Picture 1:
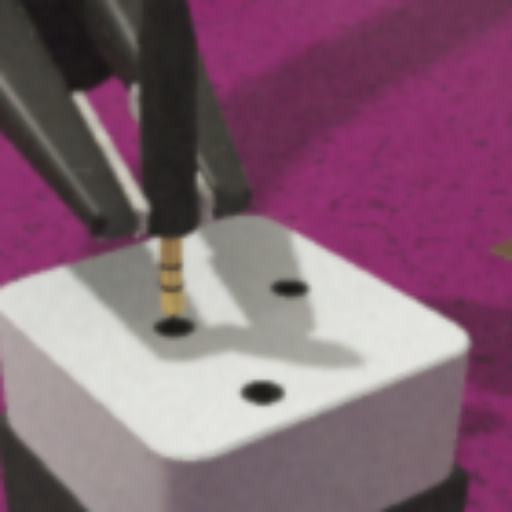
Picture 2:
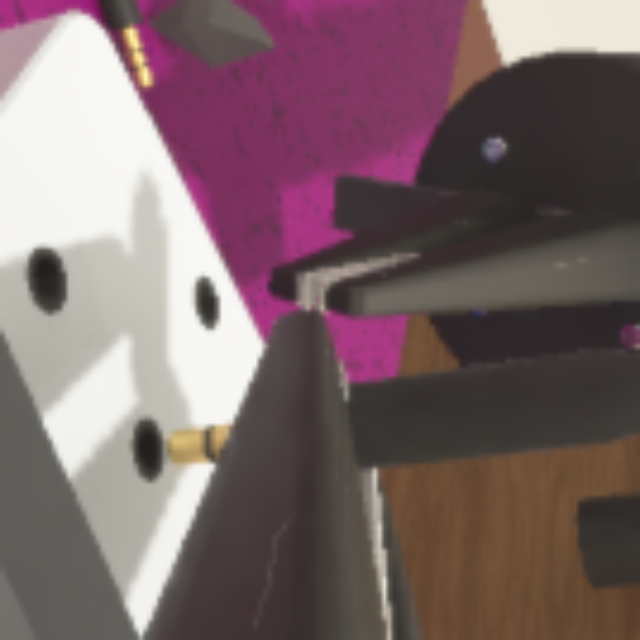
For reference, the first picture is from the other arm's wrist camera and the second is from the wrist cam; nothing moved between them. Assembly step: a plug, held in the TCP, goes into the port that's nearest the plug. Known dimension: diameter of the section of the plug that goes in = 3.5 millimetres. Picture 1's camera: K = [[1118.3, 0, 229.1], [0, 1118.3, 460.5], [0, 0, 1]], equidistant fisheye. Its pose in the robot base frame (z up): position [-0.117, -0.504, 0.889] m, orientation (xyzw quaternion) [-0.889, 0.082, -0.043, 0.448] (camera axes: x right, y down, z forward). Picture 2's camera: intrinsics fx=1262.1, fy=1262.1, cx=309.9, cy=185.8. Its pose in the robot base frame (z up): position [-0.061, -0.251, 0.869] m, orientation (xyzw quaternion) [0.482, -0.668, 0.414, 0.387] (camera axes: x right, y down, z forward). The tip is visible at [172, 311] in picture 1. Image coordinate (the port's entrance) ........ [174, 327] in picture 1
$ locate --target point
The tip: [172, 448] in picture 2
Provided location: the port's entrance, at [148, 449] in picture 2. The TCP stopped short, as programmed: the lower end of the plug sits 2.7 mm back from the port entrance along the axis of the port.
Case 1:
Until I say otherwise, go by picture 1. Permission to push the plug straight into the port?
Yes. It's lined up and straight, so slide it straight in.
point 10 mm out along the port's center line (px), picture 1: [173, 268]
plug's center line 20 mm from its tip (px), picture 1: [169, 189]
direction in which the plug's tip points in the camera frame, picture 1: [0.00, 0.80, 0.60]
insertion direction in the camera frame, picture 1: [0.00, 0.80, 0.60]
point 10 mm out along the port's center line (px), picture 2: [238, 438]
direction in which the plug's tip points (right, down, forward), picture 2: [-0.92, 0.18, 0.36]
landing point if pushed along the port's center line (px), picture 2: [148, 451]
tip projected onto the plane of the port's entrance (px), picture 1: [173, 327]
